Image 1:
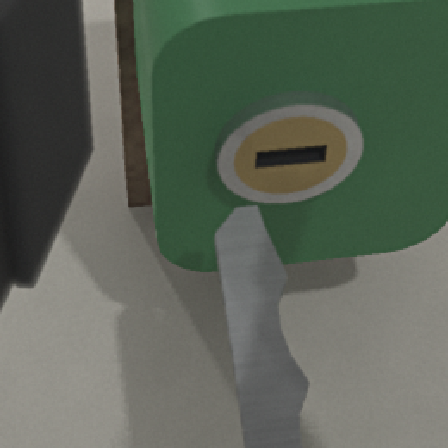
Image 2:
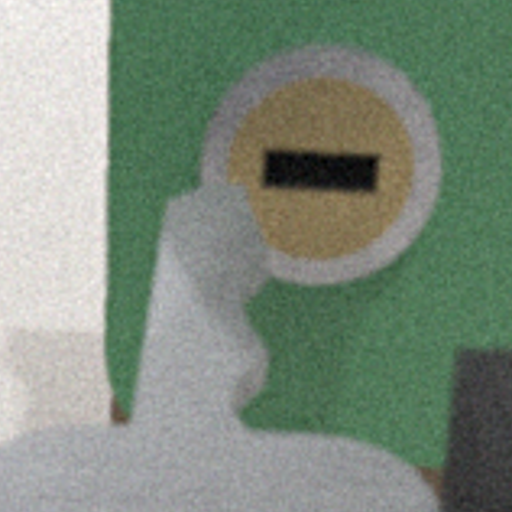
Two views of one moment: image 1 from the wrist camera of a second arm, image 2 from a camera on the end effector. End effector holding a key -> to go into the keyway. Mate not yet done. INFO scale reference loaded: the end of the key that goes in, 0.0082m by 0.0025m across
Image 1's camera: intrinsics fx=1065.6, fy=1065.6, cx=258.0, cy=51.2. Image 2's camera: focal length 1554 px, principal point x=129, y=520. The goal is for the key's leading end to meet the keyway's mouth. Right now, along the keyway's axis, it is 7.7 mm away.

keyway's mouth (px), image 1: x=290, y=156
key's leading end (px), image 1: x=246, y=211
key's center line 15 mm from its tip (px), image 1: x=267, y=333
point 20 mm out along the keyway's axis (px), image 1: x=324, y=293
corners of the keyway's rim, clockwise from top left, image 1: x=255, y=151, x=327, y=144, x=325, y=161, x=254, y=168
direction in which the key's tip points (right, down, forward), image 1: [-0.16, -0.79, 0.59]
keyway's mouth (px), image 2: x=320, y=171
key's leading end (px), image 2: x=227, y=199
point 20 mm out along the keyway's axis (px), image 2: x=323, y=266
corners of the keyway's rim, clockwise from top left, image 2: x=263, y=147, x=380, y=153, x=376, y=194, x=260, y=188
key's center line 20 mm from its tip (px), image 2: x=212, y=352
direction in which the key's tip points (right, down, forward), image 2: [0.10, -0.63, 0.77]
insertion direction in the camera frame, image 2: [0.09, -0.50, 0.86]
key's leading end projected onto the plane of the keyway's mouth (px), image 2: x=231, y=166
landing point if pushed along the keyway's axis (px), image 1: x=236, y=161
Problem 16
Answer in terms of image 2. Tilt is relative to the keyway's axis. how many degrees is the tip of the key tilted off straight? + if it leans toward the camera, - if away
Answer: +9°
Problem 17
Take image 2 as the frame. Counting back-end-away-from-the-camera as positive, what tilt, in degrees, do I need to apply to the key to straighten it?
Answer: -9 degrees
